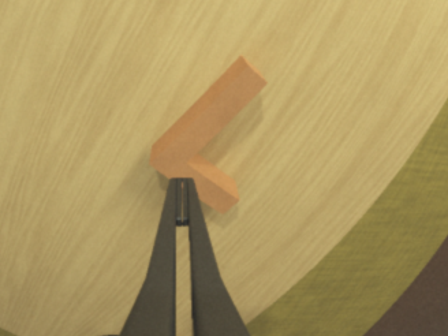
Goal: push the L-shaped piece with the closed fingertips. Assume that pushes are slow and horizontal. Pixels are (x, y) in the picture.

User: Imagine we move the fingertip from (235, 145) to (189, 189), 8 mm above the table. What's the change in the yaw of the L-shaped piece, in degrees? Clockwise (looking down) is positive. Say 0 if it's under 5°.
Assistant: 19
